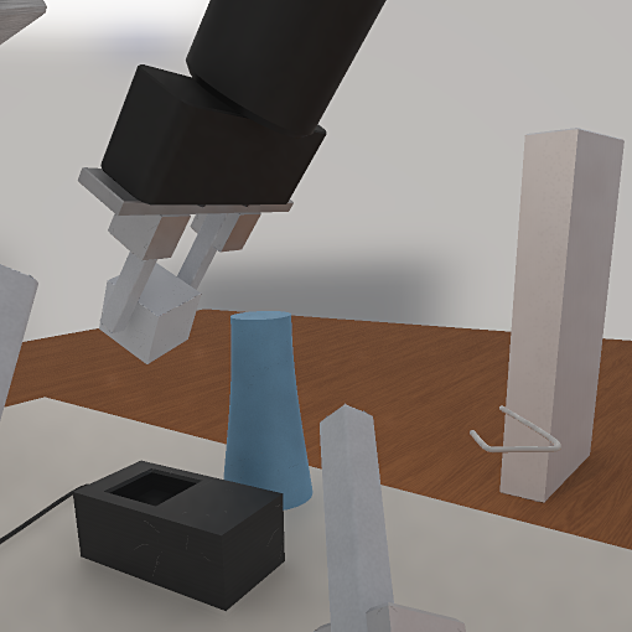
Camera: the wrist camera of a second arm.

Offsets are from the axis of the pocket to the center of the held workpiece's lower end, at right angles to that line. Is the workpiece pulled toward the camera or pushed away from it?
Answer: pushed
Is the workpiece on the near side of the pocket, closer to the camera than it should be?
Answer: No
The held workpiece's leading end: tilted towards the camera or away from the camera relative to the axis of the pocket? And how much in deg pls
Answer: Away, 31°
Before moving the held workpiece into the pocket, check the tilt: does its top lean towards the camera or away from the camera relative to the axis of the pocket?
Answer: Towards
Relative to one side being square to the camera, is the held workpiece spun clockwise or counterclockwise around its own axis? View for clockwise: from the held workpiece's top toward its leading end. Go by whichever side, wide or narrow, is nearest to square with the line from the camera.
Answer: Clockwise
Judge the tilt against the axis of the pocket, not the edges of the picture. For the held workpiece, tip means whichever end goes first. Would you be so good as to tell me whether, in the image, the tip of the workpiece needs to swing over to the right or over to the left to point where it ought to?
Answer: It needs to swing 14° over to the right.
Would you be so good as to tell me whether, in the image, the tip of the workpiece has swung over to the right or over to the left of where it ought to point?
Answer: It has swung 14° over to the left.
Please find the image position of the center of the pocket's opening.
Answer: (153, 485)
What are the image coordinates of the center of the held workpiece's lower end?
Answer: (144, 334)
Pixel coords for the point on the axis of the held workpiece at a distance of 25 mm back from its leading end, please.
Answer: (153, 295)
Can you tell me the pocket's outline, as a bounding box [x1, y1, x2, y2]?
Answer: [107, 469, 198, 504]
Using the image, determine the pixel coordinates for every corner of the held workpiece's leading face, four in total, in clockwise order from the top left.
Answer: (99, 329), (142, 306), (187, 339), (146, 365)
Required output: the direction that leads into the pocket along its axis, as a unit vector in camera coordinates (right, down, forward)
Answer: [0.05, 0.96, 0.27]
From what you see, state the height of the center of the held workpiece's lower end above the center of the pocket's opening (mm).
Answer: 80.8 mm
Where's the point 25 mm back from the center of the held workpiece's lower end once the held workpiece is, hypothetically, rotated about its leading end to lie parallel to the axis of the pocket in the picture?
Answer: (140, 284)
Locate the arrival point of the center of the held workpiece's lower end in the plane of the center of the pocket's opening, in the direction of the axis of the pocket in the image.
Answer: (157, 482)
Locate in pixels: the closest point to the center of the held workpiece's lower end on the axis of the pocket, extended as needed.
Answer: (140, 336)
